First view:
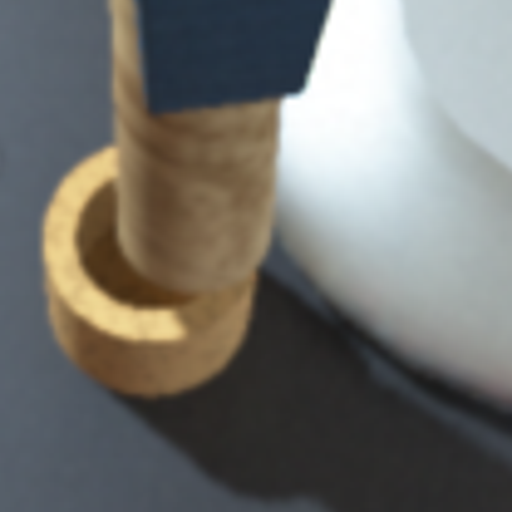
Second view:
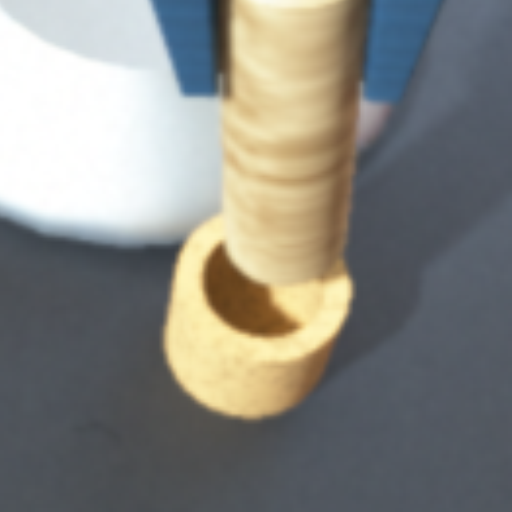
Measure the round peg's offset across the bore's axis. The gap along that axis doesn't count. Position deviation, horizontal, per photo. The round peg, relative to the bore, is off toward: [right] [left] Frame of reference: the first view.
Right

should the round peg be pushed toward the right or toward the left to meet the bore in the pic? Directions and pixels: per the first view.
toward the left

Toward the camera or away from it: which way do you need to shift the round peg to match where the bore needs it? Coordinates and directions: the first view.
Away

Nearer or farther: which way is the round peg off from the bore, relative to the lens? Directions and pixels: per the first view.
Nearer

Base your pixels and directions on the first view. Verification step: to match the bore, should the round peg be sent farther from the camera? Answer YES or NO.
YES

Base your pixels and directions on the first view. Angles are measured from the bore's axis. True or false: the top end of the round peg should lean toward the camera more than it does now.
True

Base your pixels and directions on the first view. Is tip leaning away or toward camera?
toward
